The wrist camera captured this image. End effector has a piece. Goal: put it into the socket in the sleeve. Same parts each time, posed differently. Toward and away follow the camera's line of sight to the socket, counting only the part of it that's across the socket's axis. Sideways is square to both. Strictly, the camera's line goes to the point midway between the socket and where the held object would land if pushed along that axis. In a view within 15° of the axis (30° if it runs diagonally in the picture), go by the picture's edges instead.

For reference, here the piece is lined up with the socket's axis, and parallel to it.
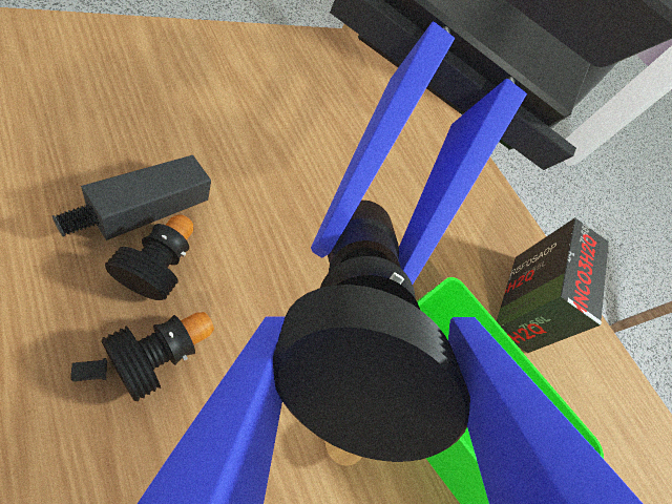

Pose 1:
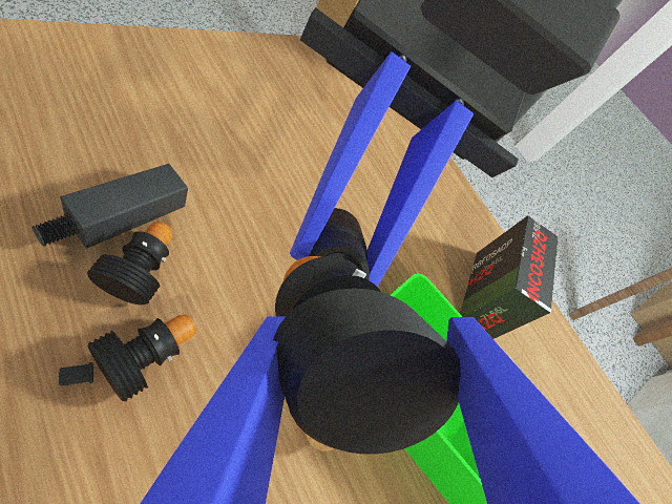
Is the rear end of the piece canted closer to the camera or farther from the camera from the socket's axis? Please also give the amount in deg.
1 degree farther
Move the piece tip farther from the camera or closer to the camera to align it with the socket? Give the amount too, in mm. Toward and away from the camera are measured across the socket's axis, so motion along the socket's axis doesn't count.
10 mm farther
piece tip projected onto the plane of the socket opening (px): (308, 252)
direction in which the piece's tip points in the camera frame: [-0.34, -0.37, 0.86]
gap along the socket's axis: 21 mm

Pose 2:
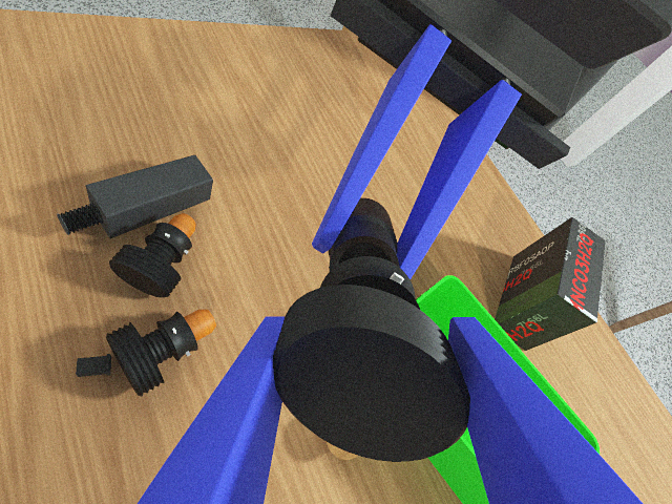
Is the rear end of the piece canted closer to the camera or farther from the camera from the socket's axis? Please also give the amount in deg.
0 degrees
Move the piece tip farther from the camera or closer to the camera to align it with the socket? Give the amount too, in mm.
0 mm
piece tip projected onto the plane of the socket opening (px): (364, 269)
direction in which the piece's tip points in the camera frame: [0.04, -0.37, 0.93]
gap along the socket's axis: 6 mm

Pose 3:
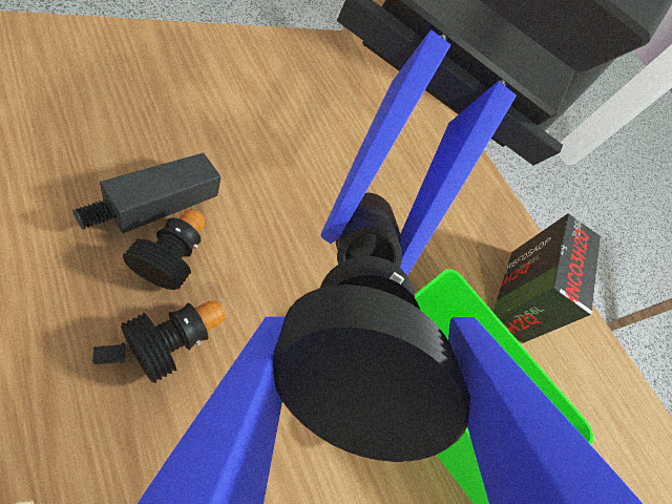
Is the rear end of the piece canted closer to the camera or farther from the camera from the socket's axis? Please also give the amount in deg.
0 degrees
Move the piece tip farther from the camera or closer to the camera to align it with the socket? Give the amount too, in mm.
1 mm farther
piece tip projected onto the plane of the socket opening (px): (363, 255)
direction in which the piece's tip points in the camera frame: [0.04, -0.37, 0.93]
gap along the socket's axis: 18 mm

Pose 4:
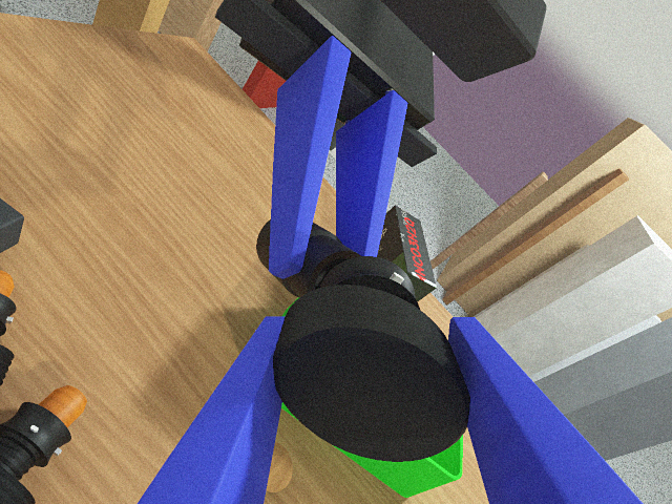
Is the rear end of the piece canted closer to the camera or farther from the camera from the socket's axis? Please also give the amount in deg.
23 degrees closer
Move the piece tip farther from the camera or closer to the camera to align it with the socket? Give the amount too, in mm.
3 mm closer
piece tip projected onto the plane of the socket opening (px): (359, 272)
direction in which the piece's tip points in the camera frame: [0.04, -0.37, 0.93]
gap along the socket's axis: 4 mm

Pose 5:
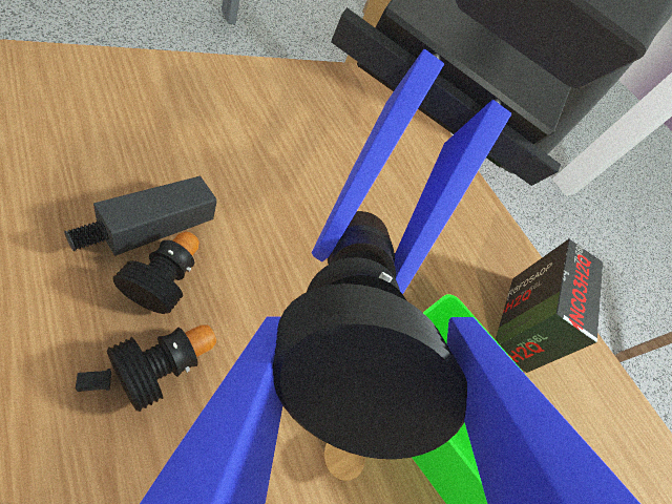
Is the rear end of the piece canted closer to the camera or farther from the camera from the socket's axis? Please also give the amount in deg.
3 degrees farther
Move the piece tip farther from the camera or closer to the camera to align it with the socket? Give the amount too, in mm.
2 mm farther
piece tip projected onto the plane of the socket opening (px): (347, 269)
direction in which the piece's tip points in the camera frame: [-0.07, -0.34, 0.94]
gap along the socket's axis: 10 mm

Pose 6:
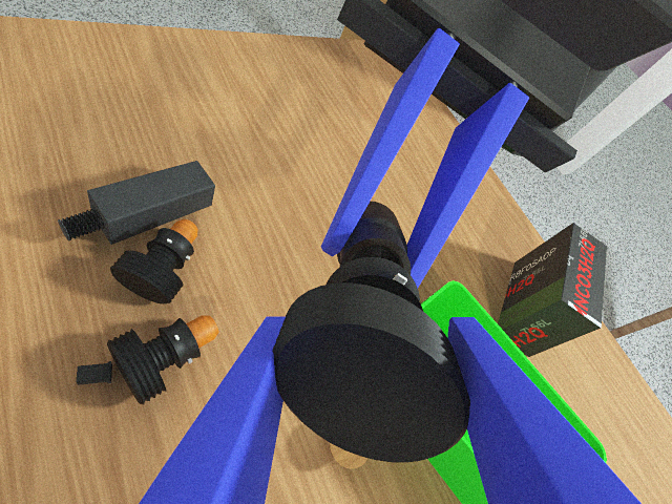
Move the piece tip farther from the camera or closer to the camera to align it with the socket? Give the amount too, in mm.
0 mm
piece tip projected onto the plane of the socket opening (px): (370, 273)
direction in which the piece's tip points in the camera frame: [0.08, -0.35, 0.93]
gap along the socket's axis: 4 mm

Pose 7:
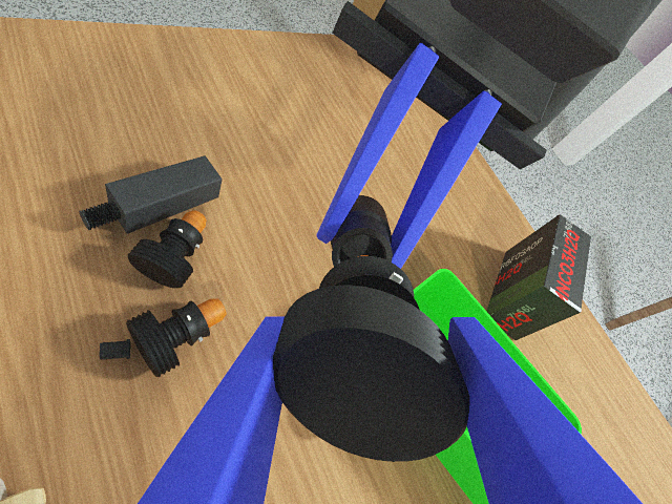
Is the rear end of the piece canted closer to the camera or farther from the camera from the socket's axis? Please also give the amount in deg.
0 degrees
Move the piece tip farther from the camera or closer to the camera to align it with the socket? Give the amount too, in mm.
5 mm farther
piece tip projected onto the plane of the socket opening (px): (361, 246)
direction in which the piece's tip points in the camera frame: [0.03, -0.37, 0.93]
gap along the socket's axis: 28 mm
